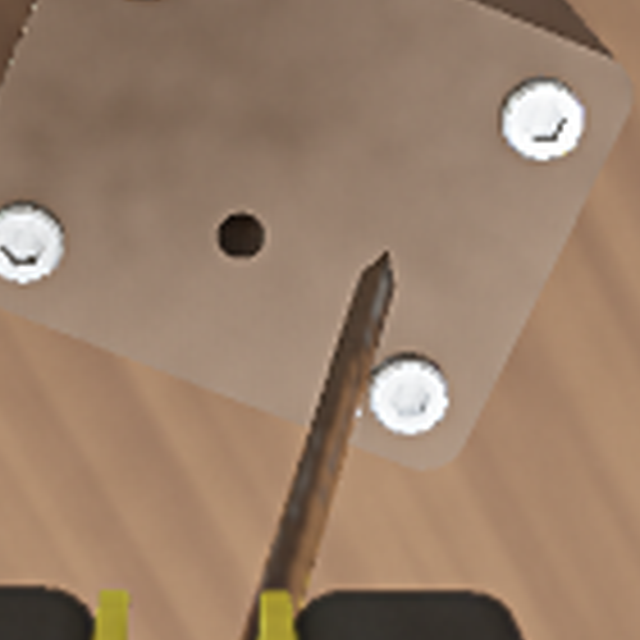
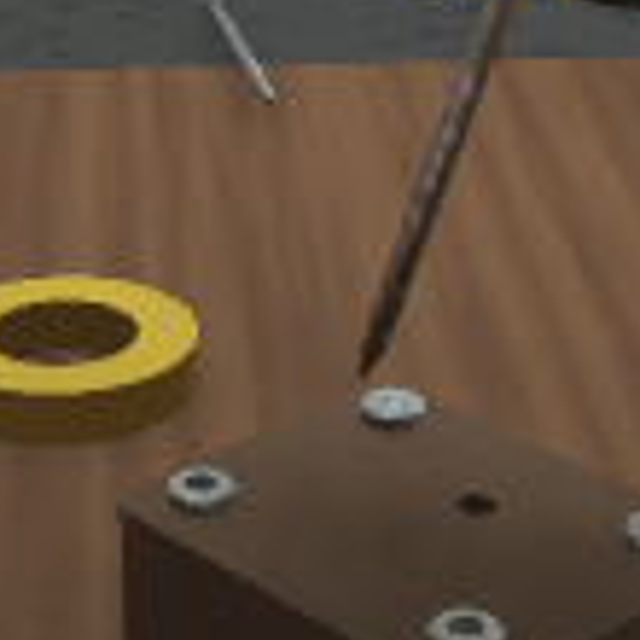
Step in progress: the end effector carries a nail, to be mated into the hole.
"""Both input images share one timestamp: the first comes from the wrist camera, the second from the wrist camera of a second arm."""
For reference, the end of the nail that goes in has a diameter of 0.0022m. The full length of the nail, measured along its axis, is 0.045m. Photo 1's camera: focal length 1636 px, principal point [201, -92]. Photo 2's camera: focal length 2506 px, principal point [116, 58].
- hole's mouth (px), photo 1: [241, 236]
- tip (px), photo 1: [386, 253]
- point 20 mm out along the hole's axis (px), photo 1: [248, 376]
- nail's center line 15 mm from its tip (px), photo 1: [338, 407]
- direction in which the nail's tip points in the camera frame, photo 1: [0.27, -0.36, 0.89]
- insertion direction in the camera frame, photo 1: [0.00, -0.20, 0.98]
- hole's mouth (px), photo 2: [476, 505]
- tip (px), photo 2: [359, 381]
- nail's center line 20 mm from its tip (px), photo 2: [445, 152]
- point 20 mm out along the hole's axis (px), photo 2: [482, 274]
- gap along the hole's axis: 10.5 mm
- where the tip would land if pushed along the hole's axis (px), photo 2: [358, 500]
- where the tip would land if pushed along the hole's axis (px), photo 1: [369, 190]
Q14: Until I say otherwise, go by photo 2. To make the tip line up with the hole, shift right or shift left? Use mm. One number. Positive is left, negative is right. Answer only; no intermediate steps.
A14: -9.3
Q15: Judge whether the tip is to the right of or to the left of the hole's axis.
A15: left
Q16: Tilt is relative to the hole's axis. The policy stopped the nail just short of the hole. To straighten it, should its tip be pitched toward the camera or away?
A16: Its tip should be pitched away from the camera.
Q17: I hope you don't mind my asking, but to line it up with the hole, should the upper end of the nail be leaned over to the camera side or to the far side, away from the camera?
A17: Camera side
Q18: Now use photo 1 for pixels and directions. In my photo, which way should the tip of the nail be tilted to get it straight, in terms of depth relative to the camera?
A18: Away from the camera
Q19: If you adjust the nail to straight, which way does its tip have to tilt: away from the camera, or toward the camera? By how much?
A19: Away from the camera, 8 degrees
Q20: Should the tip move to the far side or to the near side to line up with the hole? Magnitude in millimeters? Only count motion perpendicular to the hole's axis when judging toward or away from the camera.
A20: 1.9 mm to the far side
